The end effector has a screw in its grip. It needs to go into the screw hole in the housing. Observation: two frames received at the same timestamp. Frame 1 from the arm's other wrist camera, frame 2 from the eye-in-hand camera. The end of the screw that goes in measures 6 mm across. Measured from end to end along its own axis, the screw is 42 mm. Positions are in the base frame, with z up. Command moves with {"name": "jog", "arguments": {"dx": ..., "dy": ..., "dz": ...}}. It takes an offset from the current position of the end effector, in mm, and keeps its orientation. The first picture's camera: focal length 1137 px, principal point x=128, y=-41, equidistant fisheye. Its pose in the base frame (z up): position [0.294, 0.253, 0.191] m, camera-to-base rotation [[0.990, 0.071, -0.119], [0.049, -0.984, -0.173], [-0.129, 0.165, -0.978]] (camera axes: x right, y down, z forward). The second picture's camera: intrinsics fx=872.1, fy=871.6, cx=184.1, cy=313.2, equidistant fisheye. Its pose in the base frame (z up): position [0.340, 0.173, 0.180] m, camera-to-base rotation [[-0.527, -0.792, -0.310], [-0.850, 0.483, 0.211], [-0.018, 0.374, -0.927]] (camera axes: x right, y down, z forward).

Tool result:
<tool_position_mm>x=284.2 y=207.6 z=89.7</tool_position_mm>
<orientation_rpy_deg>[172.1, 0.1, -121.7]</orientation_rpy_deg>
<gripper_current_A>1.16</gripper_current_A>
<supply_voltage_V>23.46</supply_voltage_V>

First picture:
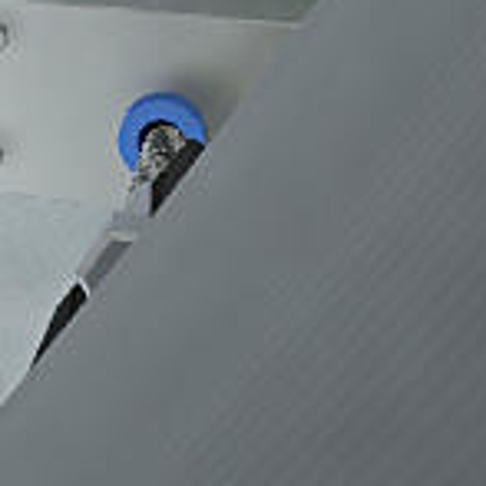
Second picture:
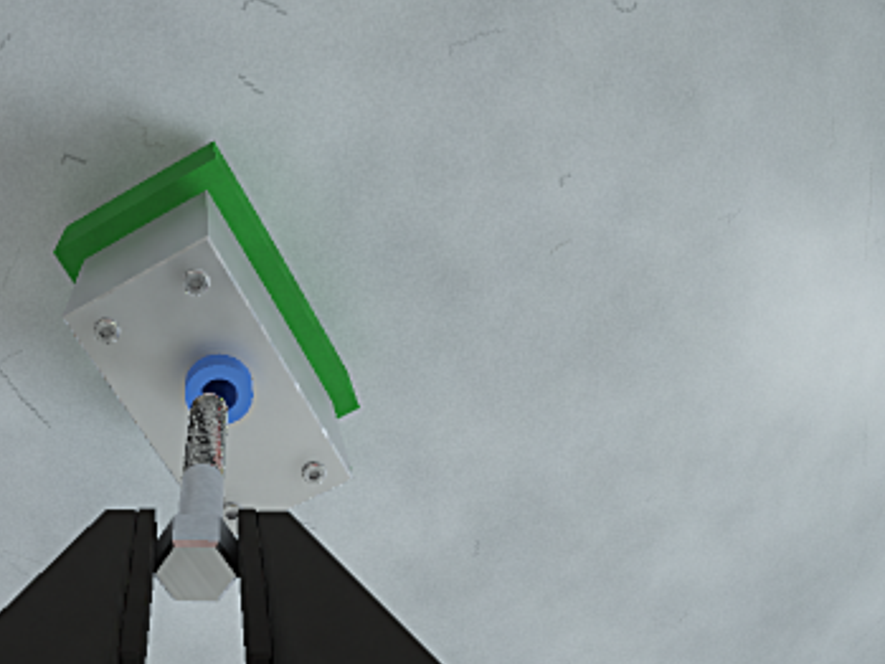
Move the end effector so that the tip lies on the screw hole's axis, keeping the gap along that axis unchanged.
{"name": "jog", "arguments": {"dx": -1.3, "dy": -1.2, "dz": 0.0}}
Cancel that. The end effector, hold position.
{"name": "jog", "arguments": {"dx": 0.0, "dy": 0.0, "dz": 0.0}}
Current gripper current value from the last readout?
1.16 A
